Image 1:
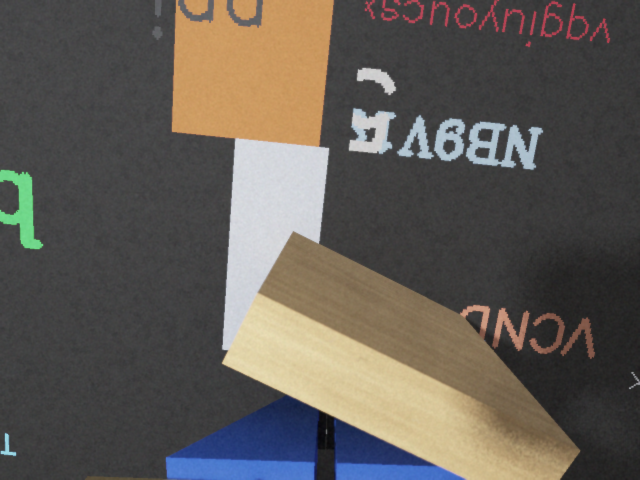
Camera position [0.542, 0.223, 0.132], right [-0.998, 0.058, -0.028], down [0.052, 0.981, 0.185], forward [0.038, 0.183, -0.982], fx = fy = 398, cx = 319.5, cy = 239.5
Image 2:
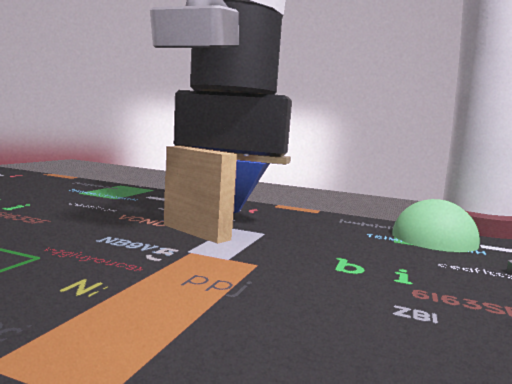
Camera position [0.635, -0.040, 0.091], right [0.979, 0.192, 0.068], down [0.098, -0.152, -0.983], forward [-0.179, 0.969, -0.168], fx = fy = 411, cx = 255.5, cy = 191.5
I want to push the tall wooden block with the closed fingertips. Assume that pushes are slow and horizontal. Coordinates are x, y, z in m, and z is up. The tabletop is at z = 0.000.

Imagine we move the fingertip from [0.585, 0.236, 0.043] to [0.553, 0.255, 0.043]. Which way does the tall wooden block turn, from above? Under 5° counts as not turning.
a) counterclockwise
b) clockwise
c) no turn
c
